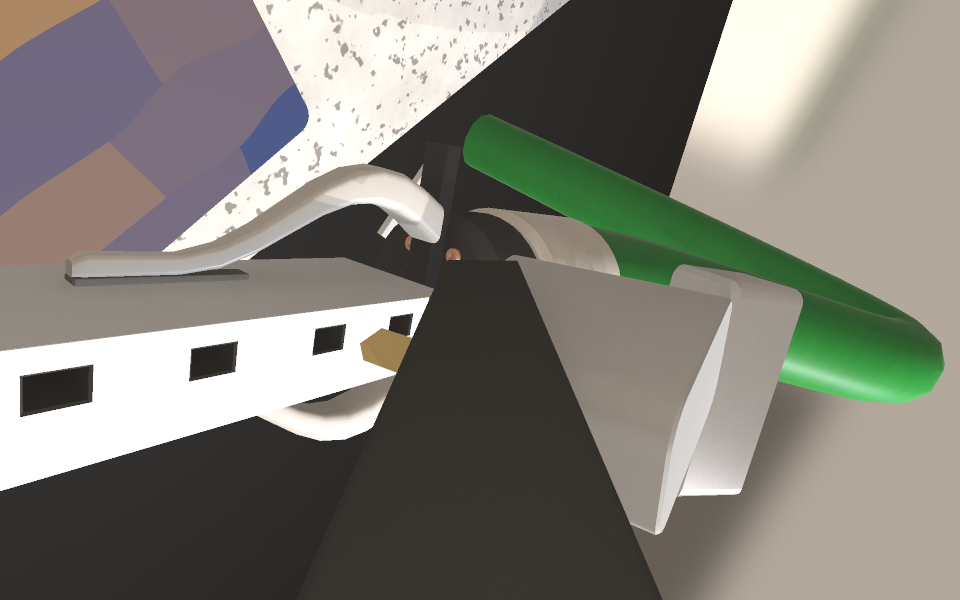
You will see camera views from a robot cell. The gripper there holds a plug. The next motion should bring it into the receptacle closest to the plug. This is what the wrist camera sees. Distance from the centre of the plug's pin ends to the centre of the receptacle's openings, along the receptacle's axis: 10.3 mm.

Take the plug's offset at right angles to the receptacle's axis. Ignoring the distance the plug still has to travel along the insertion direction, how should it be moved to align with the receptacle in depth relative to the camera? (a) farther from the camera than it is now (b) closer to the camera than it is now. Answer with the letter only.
a
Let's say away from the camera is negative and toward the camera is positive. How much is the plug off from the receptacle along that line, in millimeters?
+2 mm
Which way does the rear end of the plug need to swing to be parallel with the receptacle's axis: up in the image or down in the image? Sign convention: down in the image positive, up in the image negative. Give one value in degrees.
+4
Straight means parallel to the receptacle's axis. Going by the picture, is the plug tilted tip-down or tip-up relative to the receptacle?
tip-down
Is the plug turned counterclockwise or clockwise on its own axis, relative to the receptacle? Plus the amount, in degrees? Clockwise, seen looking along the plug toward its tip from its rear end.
counterclockwise, 21°
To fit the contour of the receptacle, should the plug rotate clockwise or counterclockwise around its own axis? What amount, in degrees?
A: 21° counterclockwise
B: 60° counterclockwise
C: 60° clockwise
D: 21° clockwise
D
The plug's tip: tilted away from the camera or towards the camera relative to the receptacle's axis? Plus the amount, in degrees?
0°
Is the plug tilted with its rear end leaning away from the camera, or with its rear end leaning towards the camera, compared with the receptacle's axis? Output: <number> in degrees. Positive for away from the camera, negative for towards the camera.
0
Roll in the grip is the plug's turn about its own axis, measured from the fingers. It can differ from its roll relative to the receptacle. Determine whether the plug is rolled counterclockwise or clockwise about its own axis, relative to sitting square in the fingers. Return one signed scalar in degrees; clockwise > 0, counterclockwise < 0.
-2
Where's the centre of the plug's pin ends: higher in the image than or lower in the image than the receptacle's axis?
higher
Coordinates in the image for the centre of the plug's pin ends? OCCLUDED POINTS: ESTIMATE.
[405, 318]
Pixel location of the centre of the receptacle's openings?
[367, 332]
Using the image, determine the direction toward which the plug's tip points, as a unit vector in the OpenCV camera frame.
[-0.84, -0.22, 0.49]
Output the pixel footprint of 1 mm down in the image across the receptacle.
4.4
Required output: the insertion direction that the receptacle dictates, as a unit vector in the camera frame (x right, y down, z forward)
[-0.81, -0.28, 0.51]
